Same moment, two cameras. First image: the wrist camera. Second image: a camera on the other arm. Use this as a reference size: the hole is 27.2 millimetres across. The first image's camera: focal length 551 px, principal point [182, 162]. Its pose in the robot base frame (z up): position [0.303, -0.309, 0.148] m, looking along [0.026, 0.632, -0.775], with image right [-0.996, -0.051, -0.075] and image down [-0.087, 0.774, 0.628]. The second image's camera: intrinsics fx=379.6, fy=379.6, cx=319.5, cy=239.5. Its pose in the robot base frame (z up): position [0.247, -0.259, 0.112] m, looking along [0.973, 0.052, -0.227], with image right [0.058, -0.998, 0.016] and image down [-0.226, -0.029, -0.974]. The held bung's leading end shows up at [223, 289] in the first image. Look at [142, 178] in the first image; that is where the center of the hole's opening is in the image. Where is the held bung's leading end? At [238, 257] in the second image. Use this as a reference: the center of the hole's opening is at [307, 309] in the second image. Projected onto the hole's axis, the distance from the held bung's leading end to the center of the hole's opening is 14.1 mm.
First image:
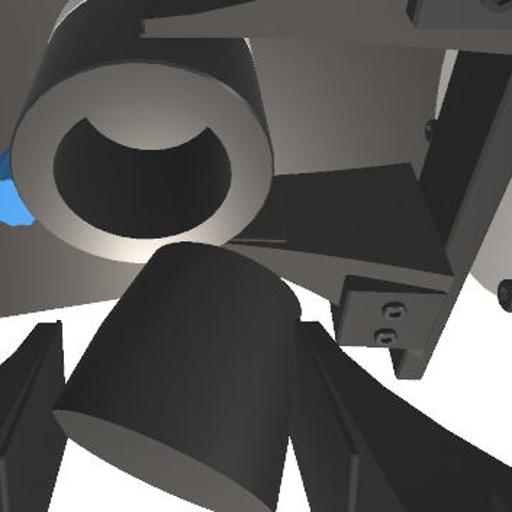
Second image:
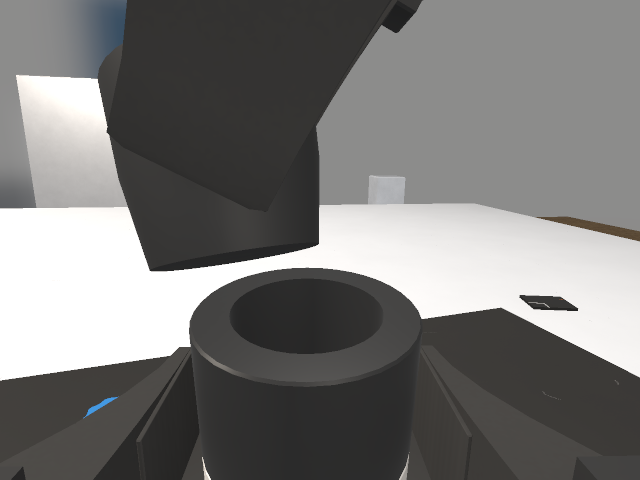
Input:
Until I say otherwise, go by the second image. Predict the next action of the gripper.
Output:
Swing the held bung's back end 8° to the right and 23° nearer to the camera, pivoting on its leading end. Move the held bung 10.4 mm to the right and 10.6 mm further from the camera. Then push it straight in.

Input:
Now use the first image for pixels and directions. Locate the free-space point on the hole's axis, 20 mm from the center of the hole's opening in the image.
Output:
[135, 282]

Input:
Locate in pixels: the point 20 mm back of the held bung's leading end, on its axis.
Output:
[170, 430]

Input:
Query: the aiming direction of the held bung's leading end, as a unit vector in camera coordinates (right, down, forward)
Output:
[0.37, -0.72, 0.59]

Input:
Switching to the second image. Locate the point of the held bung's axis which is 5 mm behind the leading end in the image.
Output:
[232, 222]

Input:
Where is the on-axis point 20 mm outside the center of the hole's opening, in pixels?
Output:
[307, 199]

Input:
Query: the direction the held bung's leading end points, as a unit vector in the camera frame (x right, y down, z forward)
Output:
[0.17, 0.98, -0.08]

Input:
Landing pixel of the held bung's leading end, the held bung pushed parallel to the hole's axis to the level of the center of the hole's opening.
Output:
[243, 346]

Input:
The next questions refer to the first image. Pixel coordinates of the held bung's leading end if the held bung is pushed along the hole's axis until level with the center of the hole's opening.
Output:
[217, 219]

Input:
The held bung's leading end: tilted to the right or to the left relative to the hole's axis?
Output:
right

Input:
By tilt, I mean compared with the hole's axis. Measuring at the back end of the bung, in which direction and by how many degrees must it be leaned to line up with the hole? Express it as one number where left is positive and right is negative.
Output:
-22°
